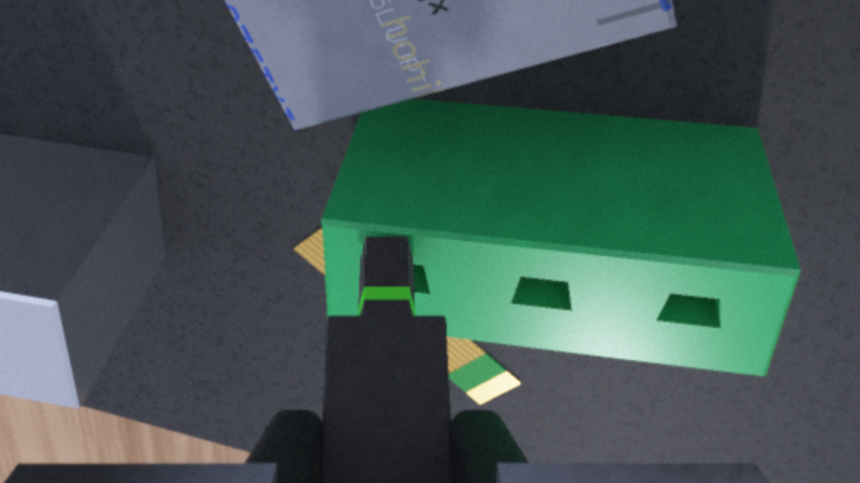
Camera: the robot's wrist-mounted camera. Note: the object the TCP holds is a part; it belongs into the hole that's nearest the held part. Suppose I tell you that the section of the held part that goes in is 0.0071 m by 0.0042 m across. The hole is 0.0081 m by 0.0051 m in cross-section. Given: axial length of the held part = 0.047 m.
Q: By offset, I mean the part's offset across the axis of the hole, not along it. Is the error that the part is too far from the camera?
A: No
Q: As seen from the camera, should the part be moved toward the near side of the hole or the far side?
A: far
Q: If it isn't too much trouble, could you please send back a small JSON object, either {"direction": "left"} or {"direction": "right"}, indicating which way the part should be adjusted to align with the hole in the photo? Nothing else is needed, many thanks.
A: {"direction": "right"}
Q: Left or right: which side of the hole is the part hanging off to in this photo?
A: left
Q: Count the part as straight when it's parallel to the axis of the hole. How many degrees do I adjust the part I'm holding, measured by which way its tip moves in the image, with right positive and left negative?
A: 10°
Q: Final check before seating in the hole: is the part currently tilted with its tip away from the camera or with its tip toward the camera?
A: It is tilted with its tip 2° toward the camera.
